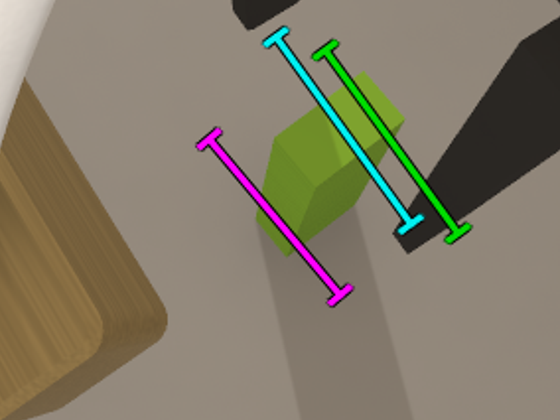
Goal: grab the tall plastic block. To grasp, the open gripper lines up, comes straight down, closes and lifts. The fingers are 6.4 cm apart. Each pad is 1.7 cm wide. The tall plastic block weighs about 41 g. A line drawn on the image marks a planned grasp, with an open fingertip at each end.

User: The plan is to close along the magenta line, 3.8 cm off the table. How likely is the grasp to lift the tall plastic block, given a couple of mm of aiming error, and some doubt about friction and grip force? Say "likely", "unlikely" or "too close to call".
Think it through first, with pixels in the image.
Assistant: Open fingertips: (209, 139) and (340, 295)
Way in: clear.
The fingers overlap it by 4.5 cm from their tips.
Width at the pads: 1.6 cm
Once gripped, the pads press on it head-on.
Weight: about 41 g
Center of mass: (320, 175), 1.4 cm horizontally from the middle of where it's gripped
The pads can hold that.
Answer: likely
